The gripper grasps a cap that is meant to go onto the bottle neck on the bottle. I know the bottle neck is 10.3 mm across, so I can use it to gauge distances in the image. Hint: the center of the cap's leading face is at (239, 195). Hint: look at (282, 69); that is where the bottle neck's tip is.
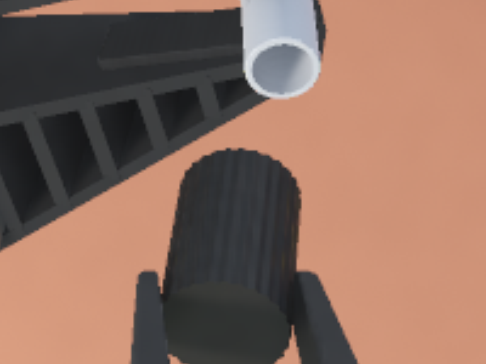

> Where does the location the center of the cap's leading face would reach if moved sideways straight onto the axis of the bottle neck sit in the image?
(291, 169)
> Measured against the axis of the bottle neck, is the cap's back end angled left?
Yes
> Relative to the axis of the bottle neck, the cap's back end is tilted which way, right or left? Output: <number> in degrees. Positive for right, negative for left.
-6
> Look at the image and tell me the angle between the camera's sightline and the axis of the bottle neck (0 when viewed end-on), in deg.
35
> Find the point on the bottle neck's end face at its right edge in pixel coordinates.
(320, 66)
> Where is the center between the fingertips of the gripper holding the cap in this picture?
(223, 288)
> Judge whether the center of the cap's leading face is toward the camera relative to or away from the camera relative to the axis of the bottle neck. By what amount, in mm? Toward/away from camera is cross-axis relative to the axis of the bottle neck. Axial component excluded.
3.8 mm away
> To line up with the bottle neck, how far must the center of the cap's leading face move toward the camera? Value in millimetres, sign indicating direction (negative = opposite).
3.8
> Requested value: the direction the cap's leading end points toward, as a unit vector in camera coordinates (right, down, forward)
[0.21, -0.61, 0.76]
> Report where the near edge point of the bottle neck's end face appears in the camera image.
(281, 38)
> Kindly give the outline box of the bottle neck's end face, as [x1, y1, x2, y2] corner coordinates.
[245, 38, 320, 99]
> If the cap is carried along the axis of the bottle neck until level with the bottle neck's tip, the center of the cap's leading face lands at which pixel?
(235, 95)
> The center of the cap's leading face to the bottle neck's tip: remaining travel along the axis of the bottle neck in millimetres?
21.8 mm
